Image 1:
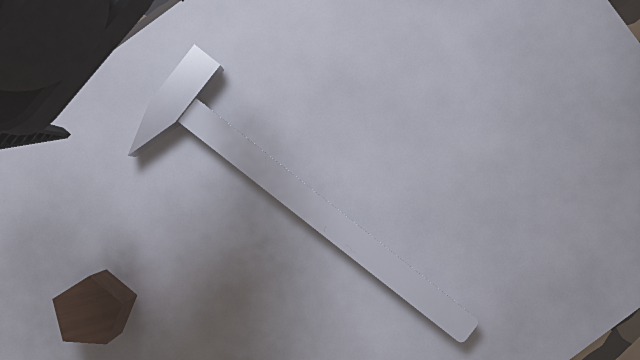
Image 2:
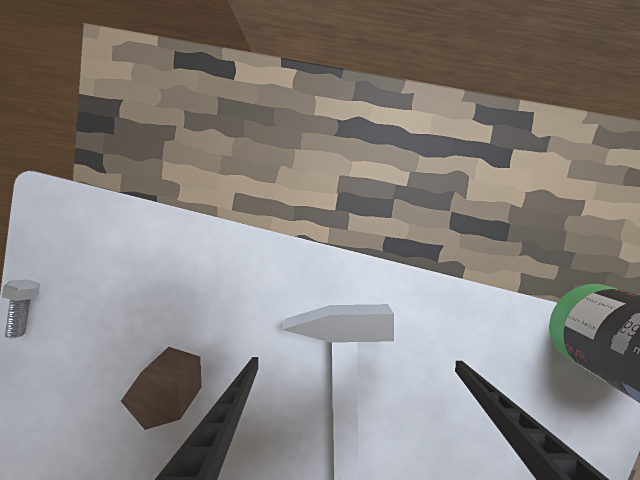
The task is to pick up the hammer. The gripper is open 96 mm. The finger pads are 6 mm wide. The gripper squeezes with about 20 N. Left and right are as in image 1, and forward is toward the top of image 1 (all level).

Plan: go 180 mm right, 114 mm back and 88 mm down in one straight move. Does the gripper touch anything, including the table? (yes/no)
no
